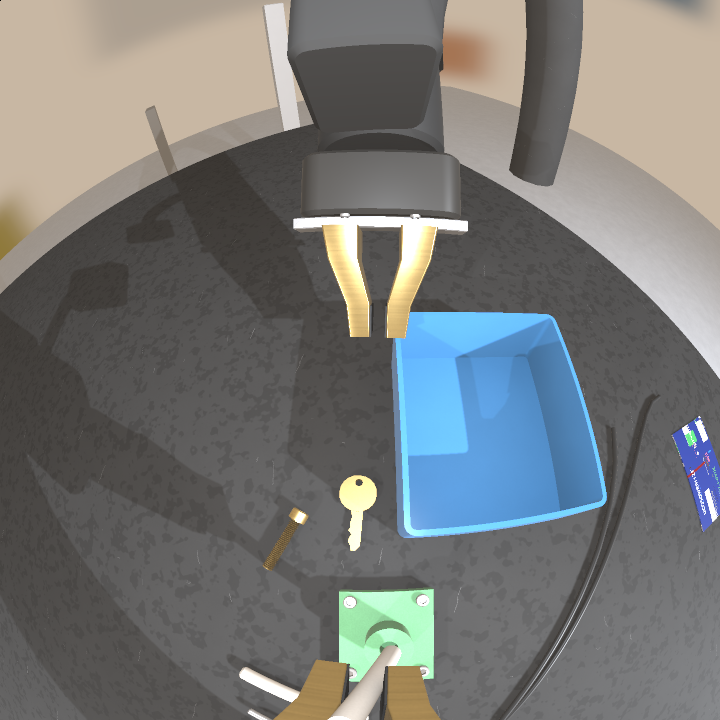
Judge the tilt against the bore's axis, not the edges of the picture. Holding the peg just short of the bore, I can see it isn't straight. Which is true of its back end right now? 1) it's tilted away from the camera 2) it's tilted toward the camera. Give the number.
2
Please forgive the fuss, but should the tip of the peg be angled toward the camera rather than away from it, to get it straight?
Yes
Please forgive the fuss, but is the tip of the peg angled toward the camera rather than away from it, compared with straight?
No
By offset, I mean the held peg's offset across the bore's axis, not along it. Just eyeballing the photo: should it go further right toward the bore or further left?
It should go further left.
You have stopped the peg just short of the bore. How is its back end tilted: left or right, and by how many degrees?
Left, 12°
